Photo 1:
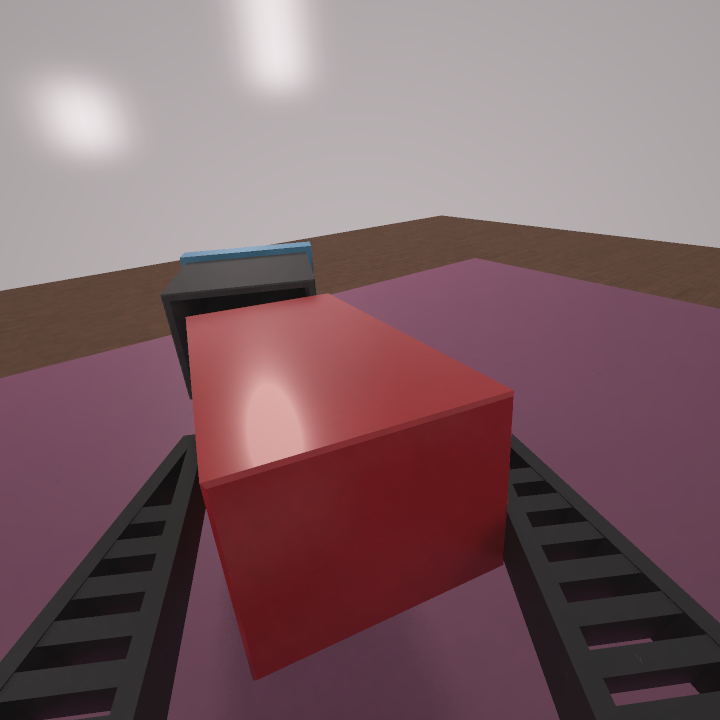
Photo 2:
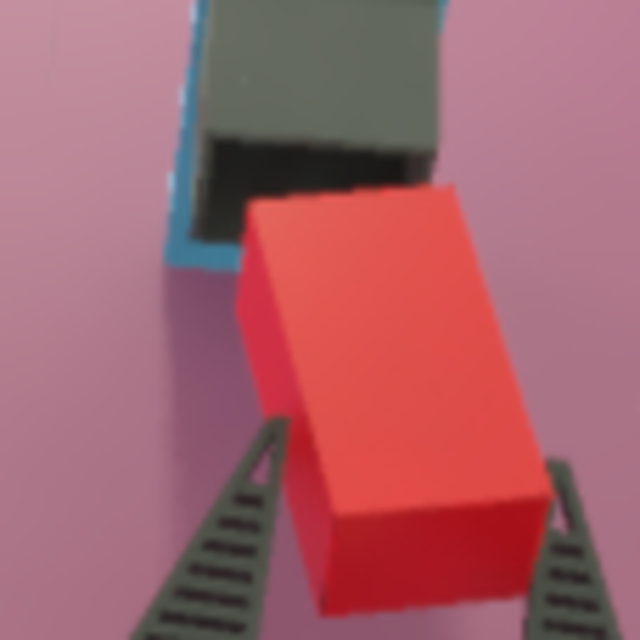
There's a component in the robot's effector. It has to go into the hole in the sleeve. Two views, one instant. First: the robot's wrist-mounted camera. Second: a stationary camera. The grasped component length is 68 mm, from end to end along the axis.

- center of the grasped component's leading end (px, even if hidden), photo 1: [269, 355]
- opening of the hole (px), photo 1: [249, 342]
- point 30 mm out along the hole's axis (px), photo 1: [241, 398]
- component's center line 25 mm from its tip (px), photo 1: [293, 391]
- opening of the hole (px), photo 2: [311, 197]
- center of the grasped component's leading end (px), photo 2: [342, 246]
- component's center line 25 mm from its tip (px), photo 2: [374, 356]
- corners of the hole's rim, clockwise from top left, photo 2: [214, 138], [426, 155], [405, 255], [200, 238]
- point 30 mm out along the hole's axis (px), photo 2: [307, 339]
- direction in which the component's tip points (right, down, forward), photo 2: [-0.16, -0.76, 0.63]
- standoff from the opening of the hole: 9.9 mm
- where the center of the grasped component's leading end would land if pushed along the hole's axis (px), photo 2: [343, 200]
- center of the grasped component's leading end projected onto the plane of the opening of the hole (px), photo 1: [269, 339]

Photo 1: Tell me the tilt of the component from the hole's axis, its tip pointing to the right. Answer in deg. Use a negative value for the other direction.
-11

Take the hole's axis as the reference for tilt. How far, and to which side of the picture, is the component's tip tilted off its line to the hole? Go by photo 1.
11° to the left

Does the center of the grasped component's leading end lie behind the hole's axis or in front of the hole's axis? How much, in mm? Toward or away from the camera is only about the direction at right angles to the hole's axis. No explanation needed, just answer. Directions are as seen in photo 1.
1.3 mm in front

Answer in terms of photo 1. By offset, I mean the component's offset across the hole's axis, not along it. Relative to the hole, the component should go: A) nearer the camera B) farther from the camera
B

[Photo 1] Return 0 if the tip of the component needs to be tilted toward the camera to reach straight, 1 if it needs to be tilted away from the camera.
0

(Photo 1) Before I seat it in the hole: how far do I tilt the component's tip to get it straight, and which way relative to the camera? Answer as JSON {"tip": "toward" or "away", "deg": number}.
{"tip": "toward", "deg": 9}

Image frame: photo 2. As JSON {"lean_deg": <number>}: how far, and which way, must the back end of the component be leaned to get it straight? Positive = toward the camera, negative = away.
{"lean_deg": -5}

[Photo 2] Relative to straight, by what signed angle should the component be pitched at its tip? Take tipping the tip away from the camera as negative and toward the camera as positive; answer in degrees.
+5°
